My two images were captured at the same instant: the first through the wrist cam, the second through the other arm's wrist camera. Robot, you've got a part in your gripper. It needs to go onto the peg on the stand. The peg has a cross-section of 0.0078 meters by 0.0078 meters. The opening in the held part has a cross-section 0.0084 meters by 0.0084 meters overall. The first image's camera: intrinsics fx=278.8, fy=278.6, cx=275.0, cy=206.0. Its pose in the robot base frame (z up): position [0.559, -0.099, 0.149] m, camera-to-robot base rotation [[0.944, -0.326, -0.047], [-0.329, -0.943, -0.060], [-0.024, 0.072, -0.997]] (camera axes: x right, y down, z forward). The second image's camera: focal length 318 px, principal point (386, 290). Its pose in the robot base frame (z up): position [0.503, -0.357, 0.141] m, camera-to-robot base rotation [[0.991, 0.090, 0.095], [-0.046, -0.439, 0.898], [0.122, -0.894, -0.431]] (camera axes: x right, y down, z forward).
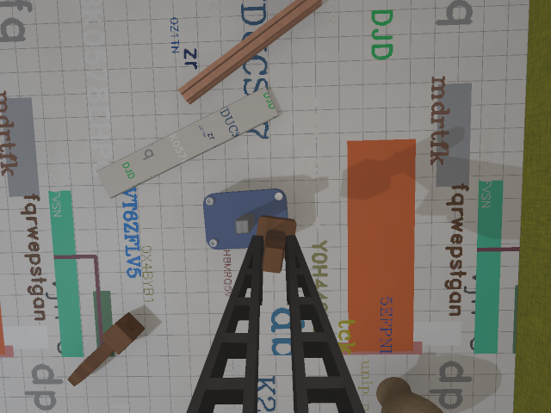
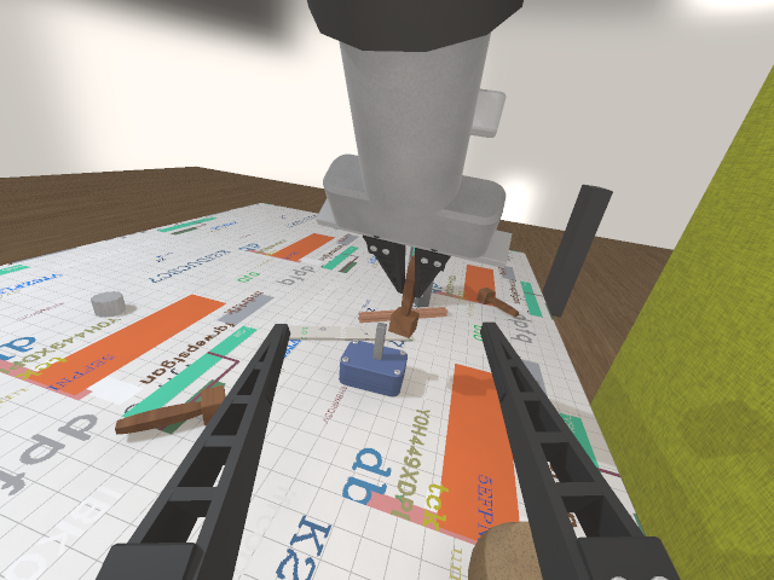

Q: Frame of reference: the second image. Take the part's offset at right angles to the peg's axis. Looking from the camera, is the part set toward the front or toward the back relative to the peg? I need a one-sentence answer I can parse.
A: It is set toward the front.
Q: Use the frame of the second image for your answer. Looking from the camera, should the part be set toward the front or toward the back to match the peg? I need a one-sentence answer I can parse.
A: It should be set toward the back.
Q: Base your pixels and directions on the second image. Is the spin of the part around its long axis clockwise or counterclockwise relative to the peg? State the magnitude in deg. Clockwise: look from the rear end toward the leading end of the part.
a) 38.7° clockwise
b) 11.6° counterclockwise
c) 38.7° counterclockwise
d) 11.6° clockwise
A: d
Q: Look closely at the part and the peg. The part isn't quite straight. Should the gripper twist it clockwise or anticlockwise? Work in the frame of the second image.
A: anticlockwise
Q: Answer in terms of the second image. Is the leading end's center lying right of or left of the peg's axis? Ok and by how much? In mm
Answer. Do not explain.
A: right, 18.7 mm
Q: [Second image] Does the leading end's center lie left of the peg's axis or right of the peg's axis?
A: right
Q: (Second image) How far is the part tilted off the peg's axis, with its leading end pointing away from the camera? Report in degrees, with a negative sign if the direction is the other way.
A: -2.4
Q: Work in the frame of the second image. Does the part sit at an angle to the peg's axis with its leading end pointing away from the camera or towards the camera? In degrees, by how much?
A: towards, 2.4°
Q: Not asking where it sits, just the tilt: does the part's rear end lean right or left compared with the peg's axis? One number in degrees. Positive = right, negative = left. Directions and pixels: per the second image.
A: 1.0
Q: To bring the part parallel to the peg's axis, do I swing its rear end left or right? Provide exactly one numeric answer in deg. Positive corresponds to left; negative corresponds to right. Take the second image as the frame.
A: 1.0
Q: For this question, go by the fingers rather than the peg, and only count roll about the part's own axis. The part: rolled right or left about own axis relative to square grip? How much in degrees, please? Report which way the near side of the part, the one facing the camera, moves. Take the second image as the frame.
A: left, 8.0°
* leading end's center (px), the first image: (275, 234)
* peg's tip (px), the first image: (241, 227)
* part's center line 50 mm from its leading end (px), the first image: (274, 250)
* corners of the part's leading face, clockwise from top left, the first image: (260, 214), (295, 219), (290, 253), (256, 248)
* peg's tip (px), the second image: (381, 324)
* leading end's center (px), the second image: (402, 330)
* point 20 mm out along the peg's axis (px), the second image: (384, 305)
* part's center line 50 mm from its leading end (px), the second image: (412, 277)
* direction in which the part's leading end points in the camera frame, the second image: [-0.14, 0.91, 0.39]
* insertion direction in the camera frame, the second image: [-0.12, 0.89, 0.43]
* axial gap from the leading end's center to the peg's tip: 2.7 mm
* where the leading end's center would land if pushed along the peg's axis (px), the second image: (402, 332)
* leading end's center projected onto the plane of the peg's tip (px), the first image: (275, 233)
